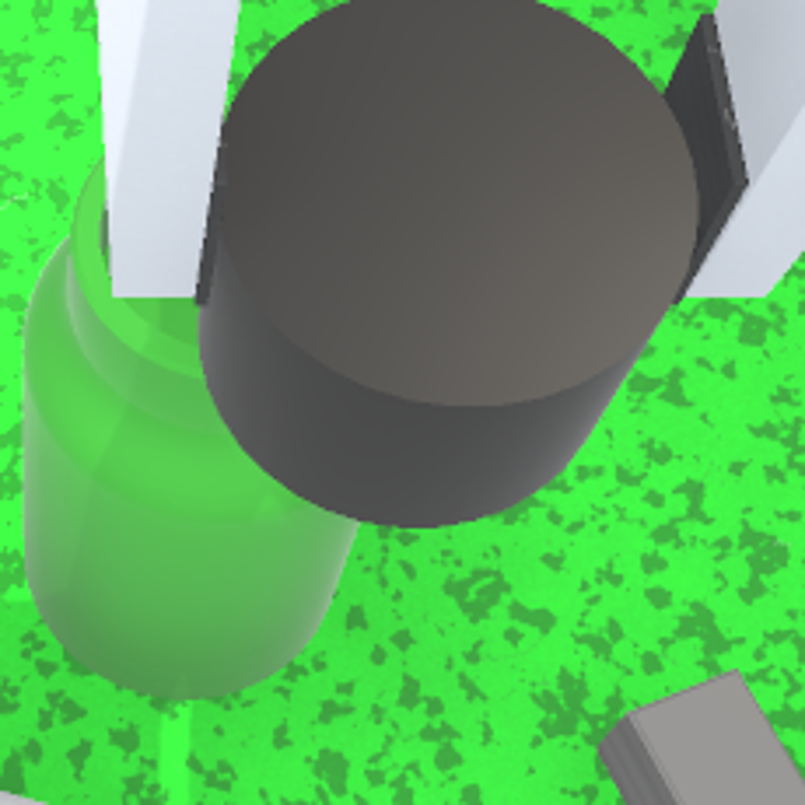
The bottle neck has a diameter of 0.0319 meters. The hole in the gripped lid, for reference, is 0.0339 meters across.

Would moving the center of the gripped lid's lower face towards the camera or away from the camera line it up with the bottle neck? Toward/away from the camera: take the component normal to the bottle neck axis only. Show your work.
Lower end at (402, 335), bottle neck at (234, 235)
Gap along the axis ≈ 8.4 mm
Pushed straight on, it lands at (387, 379)
Its miss has a component of 104.7 px towards the camera
Scale that way ≈ 9.01 px/mm
Offset = 104.7 / 9.01 = 11.6 mm
=> Away
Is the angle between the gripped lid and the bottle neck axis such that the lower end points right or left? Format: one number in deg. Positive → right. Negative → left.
+1
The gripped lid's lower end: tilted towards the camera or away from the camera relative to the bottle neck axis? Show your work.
If it were straight, the gripped lid would be seen about 31° from end-on
It's seen about 26° from end-on
Its rear end leans 31 - 26 = 5° towards the camera, so its lower end points away from the camera
=> Away
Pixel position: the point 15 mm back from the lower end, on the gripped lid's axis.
(428, 259)
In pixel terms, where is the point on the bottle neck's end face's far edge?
(268, 111)
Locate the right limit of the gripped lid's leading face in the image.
(607, 383)
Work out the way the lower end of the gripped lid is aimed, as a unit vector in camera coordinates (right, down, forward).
[0.03, 0.38, 0.92]
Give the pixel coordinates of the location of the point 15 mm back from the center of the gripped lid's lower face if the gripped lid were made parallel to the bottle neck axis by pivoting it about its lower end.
(433, 245)
